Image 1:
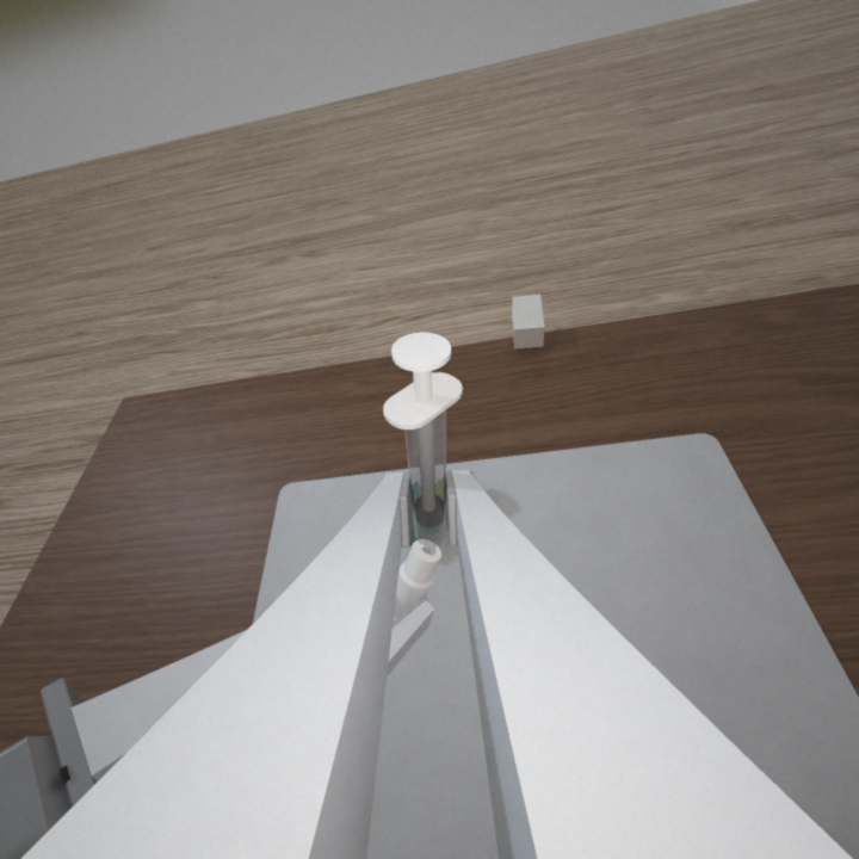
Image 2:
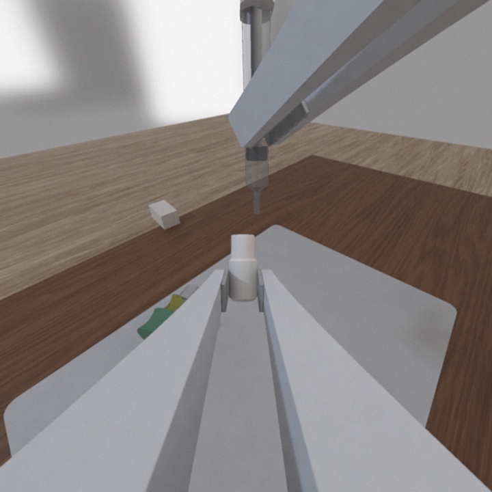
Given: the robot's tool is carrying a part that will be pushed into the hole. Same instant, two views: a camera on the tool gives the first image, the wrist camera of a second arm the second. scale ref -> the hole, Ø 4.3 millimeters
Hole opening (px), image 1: (427, 550)
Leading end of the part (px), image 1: (431, 552)
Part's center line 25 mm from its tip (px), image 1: (429, 519)
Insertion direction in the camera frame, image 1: [-0.33, 0.85, 0.41]
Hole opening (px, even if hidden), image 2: (242, 235)
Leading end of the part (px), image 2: (257, 213)
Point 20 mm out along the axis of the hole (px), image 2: (242, 201)
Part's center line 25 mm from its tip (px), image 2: (256, 164)
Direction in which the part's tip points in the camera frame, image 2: [0.02, 0.90, 0.44]
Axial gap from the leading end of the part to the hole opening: 11 mm
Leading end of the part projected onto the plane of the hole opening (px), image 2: (257, 233)
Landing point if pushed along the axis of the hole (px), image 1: (422, 572)
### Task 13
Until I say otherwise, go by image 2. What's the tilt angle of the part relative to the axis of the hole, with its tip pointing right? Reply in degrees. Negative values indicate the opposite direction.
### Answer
1
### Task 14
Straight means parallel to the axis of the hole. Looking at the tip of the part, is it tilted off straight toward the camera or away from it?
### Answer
Away
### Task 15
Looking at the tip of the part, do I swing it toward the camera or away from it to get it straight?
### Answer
Toward
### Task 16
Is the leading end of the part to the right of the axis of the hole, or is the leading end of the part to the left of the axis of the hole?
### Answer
Right
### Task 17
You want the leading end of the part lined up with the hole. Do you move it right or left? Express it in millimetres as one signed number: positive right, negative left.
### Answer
-8
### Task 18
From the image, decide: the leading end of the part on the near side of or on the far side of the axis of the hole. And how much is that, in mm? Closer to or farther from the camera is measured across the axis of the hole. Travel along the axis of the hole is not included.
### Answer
11 mm to the near side
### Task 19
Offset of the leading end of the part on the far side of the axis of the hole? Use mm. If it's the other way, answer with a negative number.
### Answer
-11
